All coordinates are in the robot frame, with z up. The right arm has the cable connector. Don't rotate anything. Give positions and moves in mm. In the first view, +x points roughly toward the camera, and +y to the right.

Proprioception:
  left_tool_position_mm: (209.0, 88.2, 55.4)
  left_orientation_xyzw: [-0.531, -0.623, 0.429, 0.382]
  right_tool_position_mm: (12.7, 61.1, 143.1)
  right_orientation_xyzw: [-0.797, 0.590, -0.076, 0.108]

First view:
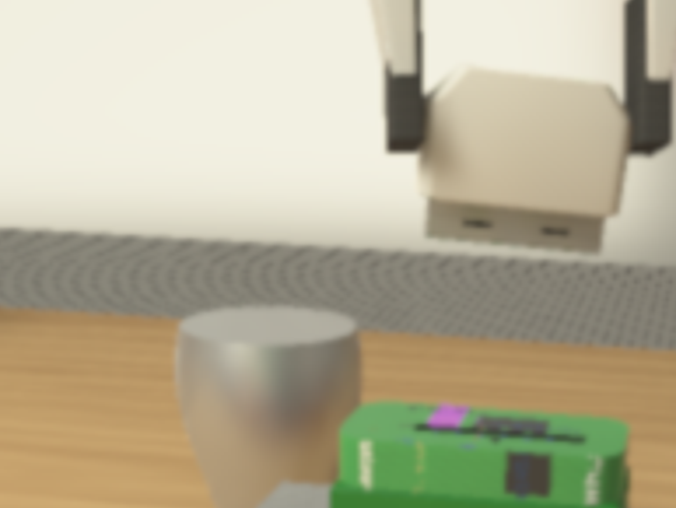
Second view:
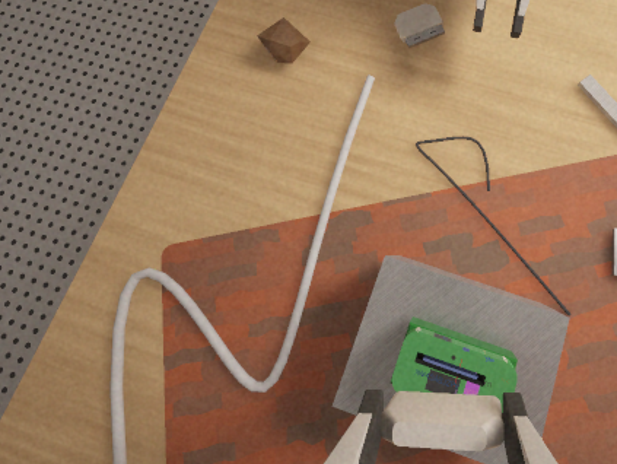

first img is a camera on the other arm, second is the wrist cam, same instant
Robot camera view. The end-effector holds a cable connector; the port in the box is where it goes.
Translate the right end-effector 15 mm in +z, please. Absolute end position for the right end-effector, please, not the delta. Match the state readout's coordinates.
(12.7, 61.1, 158.1)
